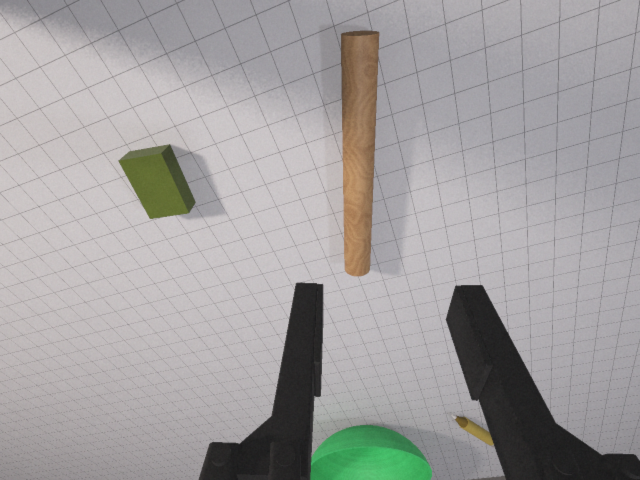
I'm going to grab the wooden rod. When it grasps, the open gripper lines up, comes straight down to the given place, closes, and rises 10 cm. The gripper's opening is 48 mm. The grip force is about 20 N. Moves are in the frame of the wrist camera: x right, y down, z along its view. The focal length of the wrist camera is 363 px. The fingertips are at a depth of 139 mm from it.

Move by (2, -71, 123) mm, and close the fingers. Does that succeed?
Yes

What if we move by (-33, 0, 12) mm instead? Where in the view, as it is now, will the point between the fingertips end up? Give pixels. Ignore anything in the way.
(302, 296)

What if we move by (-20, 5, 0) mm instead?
(333, 315)

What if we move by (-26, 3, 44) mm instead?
(319, 291)

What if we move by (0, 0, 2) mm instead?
(384, 300)

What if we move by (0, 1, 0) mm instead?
(386, 304)

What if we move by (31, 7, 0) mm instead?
(468, 319)

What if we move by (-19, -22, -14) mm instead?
(339, 245)

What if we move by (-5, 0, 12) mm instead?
(368, 296)
